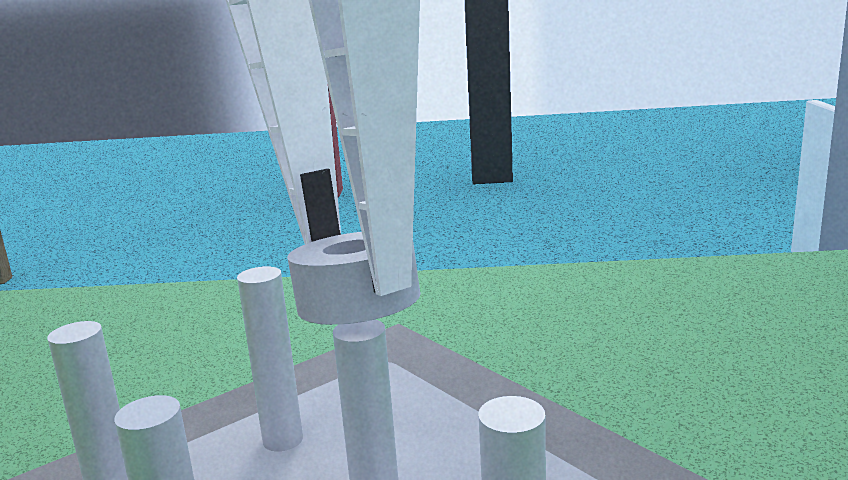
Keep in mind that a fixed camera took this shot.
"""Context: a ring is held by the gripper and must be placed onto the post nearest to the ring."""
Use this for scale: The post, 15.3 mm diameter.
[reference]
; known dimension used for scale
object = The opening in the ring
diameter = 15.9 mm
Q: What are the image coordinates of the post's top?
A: [358, 329]

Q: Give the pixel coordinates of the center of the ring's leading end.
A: [359, 302]

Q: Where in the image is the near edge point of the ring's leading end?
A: [361, 322]

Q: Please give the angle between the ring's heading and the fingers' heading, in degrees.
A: 0 degrees

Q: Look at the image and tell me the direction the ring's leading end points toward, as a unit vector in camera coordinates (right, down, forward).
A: [0.13, 0.96, 0.24]

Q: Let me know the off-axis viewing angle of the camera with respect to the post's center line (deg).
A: 64 degrees

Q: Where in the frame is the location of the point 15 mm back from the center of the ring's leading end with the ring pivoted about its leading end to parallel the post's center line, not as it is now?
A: [354, 253]

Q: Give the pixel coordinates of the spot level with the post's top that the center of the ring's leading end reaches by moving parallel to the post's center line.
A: [361, 328]

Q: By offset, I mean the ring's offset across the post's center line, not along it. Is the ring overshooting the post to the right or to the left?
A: right

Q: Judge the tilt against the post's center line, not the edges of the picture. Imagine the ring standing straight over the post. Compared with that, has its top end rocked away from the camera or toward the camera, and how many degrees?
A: Away from the camera, 6 degrees.
